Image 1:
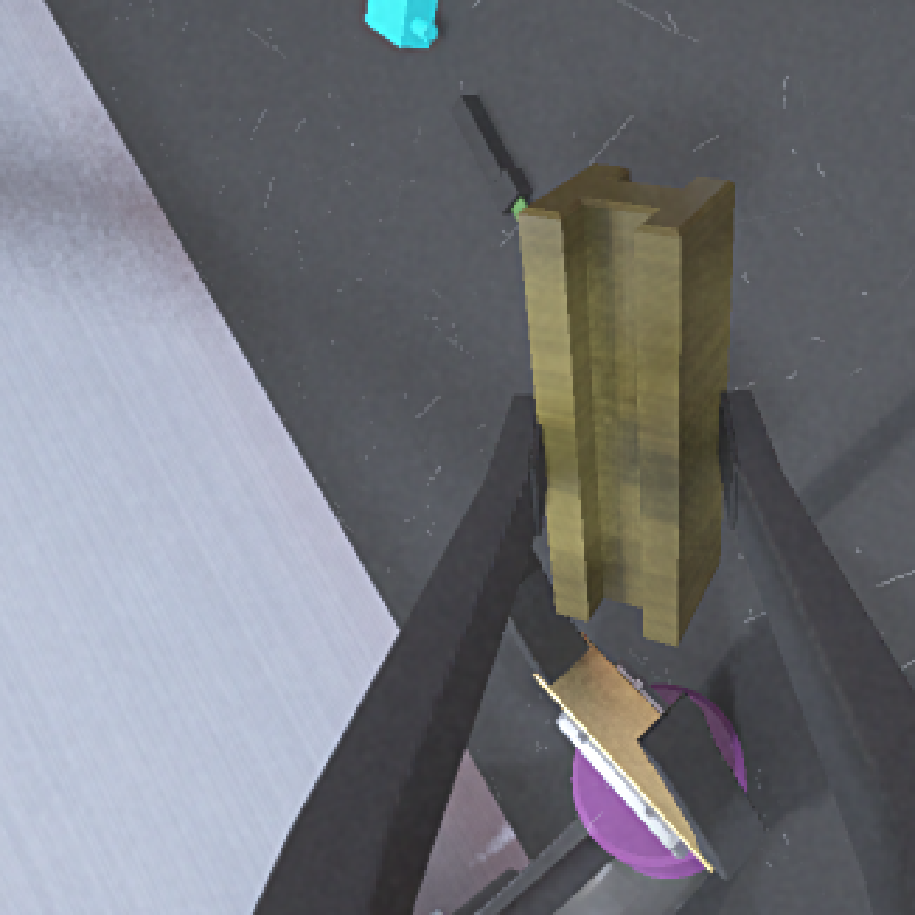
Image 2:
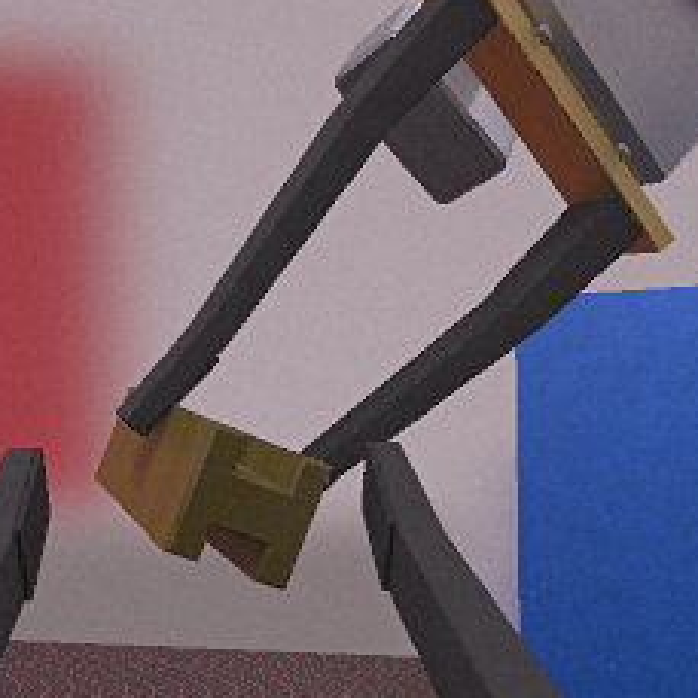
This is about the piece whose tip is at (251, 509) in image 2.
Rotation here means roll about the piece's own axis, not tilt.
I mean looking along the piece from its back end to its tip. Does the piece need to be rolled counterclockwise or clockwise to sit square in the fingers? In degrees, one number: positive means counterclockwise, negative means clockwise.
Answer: 23.5
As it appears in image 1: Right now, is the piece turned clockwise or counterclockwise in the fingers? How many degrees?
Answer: 23.5° clockwise
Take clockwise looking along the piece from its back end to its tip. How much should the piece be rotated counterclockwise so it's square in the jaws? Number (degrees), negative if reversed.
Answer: 23.5
